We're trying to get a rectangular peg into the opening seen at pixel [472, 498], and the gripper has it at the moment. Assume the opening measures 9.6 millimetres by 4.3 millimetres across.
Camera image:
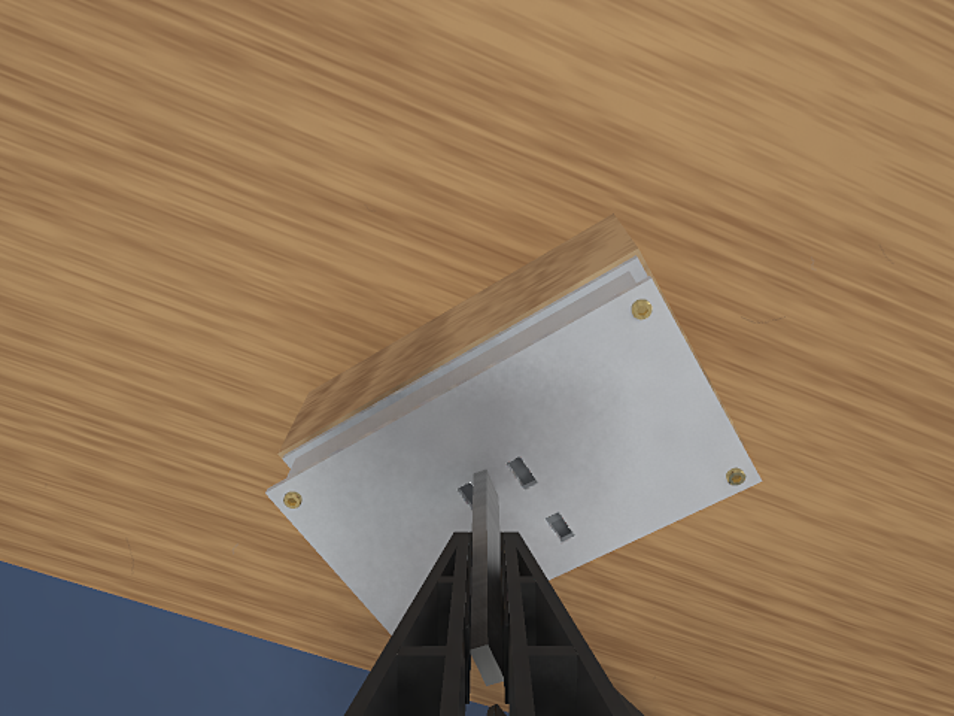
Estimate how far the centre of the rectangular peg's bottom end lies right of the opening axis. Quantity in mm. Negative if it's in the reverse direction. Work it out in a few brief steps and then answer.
Leading end at (486, 485), opening at (472, 498)
Gap along the axis ≈ 2.8 mm
Pushed straight in, it lands at (486, 479)
Its miss has a component of 12.8 px right
Scale that way ≈ 3.67 px/mm
Offset = 12.8 / 3.67 = 3.5 mm
Answer: 3.5

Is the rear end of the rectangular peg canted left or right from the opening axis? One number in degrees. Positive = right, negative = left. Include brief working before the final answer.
Leading end at (486, 485)
50 mm back along its center line: (486, 615)
If it were straight, that would be at (485, 627)
The difference has a component of 1.4 px right
At about 4.95 px/mm, that's 1.4 / 4.95 = 0.3 mm
Its rear end leans asin(0.3 / 50) = 0° that way
Answer: 0

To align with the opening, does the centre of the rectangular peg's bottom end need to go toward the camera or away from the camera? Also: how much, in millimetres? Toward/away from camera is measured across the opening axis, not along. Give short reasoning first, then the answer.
Leading end at (486, 485), opening at (472, 498)
Gap along the axis ≈ 2.8 mm
Pushed straight in, it lands at (486, 479)
Its miss has a component of 20.0 px toward the camera
Scale that way ≈ 3.06 px/mm
Offset = 20.0 / 3.06 = 6.5 mm
Answer: 6.5 mm away

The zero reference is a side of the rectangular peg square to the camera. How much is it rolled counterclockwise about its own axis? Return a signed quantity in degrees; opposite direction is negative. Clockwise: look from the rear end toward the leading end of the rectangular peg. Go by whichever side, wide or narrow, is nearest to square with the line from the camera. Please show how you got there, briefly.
Across its leading end, its midline runs from (479, 487) to (492, 482)
Square to the camera, that would run from (479, 485) to (493, 485)
So it's rolled about 21° counterclockwise
Answer: 21

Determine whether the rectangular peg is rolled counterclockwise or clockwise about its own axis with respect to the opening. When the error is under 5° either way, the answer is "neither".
clockwise

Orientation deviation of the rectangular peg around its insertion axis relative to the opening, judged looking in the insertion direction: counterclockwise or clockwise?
clockwise

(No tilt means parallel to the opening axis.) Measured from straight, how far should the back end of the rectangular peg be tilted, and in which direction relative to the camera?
3°, away from the camera

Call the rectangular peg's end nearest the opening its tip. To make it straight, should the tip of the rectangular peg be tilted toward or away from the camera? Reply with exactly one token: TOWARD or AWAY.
TOWARD

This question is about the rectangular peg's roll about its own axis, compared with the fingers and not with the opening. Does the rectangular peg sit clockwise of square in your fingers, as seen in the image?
No
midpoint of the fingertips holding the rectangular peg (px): (486, 563)
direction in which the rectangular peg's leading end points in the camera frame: [0.01, -0.36, 0.93]
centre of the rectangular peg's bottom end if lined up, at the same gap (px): (472, 504)
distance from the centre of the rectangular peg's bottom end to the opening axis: 7.4 mm
